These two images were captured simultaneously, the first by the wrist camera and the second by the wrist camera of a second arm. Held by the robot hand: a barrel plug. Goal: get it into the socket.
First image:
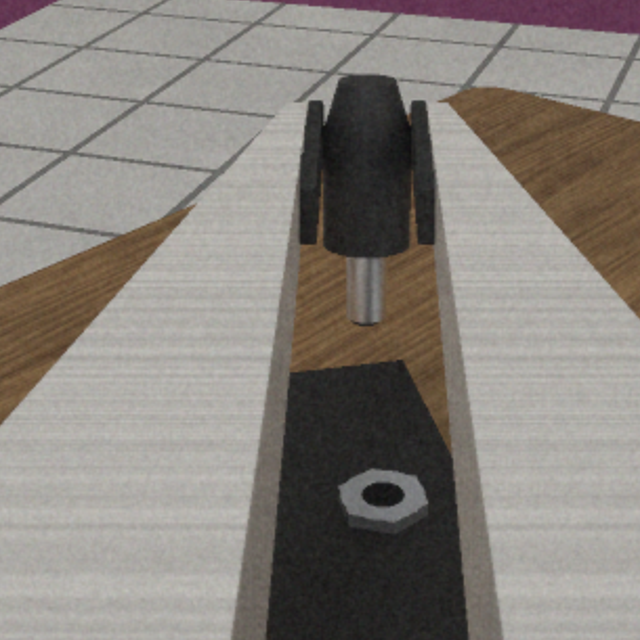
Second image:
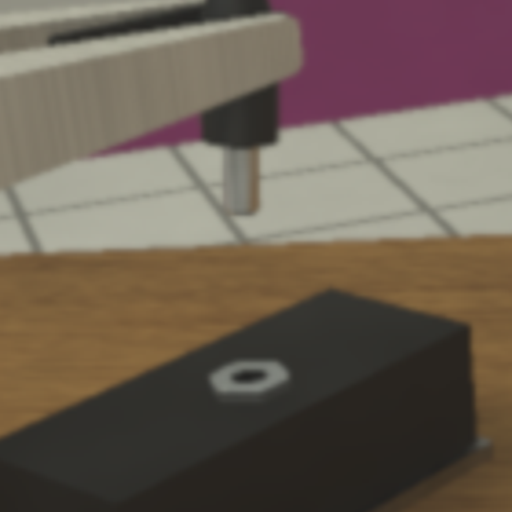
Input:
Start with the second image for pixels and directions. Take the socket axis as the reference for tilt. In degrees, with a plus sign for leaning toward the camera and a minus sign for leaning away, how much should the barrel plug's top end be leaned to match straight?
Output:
+3°
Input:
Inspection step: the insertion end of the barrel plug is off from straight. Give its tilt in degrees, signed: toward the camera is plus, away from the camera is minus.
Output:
3°
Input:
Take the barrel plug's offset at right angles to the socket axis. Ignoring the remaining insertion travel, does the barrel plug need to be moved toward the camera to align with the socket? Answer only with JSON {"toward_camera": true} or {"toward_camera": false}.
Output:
{"toward_camera": true}
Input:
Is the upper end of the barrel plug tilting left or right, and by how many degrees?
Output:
Right, 6 degrees
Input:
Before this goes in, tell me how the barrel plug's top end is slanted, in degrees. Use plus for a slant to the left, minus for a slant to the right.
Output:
-6°
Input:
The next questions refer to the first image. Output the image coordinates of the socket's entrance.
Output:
[383, 494]
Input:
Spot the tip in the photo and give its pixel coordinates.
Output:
[366, 321]
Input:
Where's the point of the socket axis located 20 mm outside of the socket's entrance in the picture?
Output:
[383, 366]
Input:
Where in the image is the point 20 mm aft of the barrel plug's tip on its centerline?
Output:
[367, 179]
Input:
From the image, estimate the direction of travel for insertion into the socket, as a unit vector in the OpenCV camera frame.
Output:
[0.00, 0.95, 0.30]
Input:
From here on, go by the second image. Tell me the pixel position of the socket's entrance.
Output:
[249, 376]
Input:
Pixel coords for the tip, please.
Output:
[242, 213]
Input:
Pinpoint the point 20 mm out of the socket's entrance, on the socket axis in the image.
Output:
[233, 253]
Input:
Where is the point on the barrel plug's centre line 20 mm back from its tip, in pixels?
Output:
[239, 78]
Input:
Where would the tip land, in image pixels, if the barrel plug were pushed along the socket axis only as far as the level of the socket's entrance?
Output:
[261, 365]
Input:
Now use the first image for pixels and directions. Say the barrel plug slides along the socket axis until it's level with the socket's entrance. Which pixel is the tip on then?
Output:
[366, 479]
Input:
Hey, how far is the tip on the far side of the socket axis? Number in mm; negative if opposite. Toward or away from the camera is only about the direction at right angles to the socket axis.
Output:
3.8
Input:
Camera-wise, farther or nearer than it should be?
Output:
Farther
